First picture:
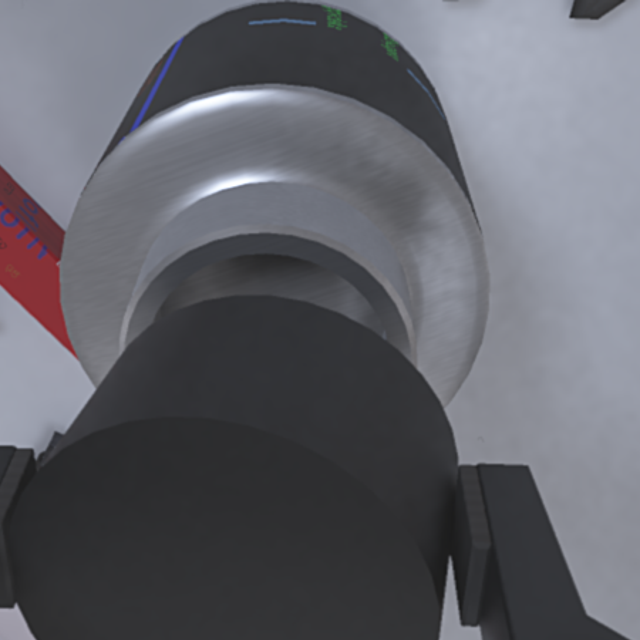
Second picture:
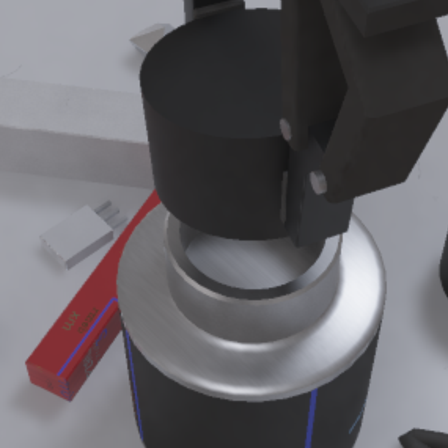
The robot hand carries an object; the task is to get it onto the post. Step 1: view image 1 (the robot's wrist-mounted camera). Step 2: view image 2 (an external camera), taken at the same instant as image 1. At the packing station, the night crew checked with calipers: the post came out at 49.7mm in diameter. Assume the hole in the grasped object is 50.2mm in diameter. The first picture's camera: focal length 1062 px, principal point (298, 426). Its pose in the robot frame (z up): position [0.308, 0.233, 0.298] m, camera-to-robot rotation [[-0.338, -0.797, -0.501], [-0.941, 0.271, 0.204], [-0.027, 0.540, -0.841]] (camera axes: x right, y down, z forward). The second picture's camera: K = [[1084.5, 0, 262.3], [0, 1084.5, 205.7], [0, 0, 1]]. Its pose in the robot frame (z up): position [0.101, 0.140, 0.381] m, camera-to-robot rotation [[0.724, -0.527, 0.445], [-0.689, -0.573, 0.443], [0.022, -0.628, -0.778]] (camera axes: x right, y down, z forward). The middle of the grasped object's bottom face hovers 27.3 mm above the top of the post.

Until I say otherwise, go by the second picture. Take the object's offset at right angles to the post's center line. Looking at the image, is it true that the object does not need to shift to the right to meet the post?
Yes

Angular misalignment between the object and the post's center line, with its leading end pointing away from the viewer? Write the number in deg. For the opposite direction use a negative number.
-9.0

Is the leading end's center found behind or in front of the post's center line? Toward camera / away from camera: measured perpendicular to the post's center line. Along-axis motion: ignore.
In front

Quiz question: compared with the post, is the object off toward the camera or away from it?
Toward it

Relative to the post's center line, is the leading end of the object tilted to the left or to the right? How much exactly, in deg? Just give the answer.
3.8 deg right

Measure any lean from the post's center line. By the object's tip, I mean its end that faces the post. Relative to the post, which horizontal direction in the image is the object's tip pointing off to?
Right

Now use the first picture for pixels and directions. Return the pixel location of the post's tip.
(267, 367)

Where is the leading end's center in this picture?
(273, 462)

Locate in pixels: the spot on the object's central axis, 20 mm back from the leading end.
(239, 548)

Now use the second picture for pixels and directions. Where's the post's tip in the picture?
(253, 228)

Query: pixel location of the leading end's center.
(257, 169)

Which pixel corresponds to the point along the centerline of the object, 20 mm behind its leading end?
(253, 106)

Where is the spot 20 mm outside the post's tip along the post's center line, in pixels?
(254, 181)

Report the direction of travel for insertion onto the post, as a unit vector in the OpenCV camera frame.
[-0.02, 0.63, 0.78]

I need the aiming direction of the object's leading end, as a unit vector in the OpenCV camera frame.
[0.04, 0.74, 0.67]

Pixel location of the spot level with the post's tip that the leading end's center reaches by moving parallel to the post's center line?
(255, 234)

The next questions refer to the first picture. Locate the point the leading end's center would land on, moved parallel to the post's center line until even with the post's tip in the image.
(281, 368)

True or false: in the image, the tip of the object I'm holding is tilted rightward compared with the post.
True

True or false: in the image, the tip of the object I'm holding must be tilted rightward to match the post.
False
